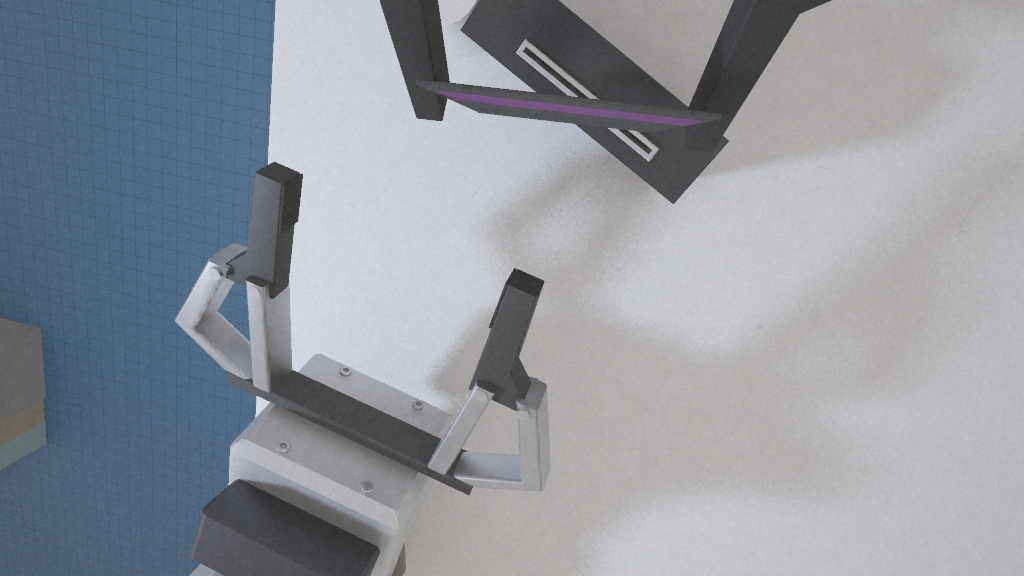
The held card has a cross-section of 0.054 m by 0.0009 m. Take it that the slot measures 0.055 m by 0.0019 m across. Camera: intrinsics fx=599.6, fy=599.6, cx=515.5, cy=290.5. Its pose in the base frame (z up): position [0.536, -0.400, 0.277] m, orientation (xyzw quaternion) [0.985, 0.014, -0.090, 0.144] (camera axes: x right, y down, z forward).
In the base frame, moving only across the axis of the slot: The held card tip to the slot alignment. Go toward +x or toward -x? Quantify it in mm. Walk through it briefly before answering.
Move to the right ≈ 5.8 mm, along [1.00, 0.00, 0.00]
Move toward the bottom of the picture ≈ -6.4 mm, along [0.00, -1.00, 0.00]
x: 5.8 × 1.0 + -6.4 × 0.0 = 5.8 mm
Answer: +x, 5.8 mm
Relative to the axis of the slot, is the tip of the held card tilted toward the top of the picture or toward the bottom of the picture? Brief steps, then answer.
Tip at (564, 121)
50 mm back along its center line: (565, 111)
If it were straight, that would be at (542, 124)
The difference has a component of 13.0 px toward the top of the picture
At about 4.44 px/mm, that's 13.0 / 4.44 = 2.9 mm
Its rear end leans asin(2.9 / 50) = 3° that way, so its tip points toward the bottom of the picture
Answer: Down
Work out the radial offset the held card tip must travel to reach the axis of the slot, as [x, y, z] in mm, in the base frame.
[5.8, 6.4, 0.0]
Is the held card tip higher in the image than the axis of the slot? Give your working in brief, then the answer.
Tip at (564, 121), slot at (587, 100)
Gap along the axis ≈ 18.3 mm
Pushed straight in, it lands at (570, 120)
Its miss has a component of 19.6 px toward the bottom of the picture
Scale that way ≈ 3.06 px/mm
Offset = 19.6 / 3.06 = 6.4 mm
Answer: No
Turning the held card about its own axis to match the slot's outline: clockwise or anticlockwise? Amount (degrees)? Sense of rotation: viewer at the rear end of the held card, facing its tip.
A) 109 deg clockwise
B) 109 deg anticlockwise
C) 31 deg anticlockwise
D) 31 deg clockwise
D
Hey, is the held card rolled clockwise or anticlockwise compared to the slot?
Anticlockwise
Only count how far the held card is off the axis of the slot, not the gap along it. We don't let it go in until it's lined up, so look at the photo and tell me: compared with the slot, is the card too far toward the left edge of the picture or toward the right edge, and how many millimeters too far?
Toward the left edge, 5.8 mm
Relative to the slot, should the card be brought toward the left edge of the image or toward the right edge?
It should be brought toward the right edge.
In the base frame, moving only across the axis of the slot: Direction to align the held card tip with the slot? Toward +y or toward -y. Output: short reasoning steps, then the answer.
Move to the right ≈ 5.8 mm, along [1.00, 0.00, 0.00]
Move toward the bottom of the picture ≈ -6.4 mm, along [0.00, -1.00, 0.00]
y: 5.8 × 0.0 + -6.4 × -1.0 = 6.4 mm
Answer: +y
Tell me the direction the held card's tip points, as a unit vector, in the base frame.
[-0.11, -0.06, -0.99]
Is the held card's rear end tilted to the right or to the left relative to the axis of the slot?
Right
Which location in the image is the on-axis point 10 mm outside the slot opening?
(585, 100)
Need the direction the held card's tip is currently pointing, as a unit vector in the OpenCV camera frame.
[0.07, -0.23, 0.97]
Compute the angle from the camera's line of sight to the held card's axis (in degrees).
3 deg
